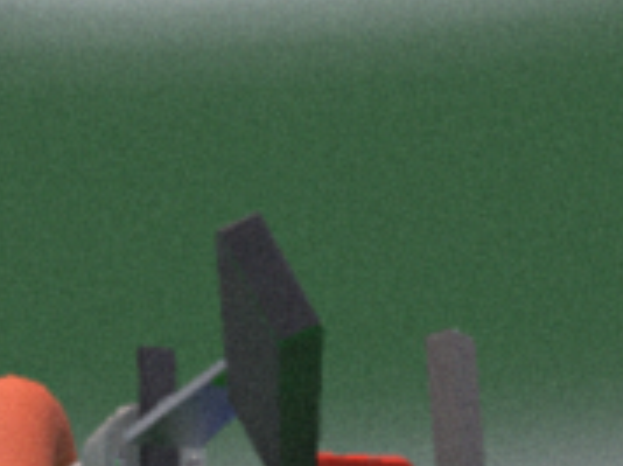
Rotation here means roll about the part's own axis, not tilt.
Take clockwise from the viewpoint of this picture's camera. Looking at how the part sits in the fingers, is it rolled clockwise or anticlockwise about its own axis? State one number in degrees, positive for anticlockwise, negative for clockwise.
24.1
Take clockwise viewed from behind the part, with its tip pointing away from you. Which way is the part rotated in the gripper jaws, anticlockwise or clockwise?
clockwise
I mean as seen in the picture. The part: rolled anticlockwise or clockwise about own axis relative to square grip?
anticlockwise
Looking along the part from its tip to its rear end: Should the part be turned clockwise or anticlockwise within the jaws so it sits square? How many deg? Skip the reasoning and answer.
clockwise, 24.1°
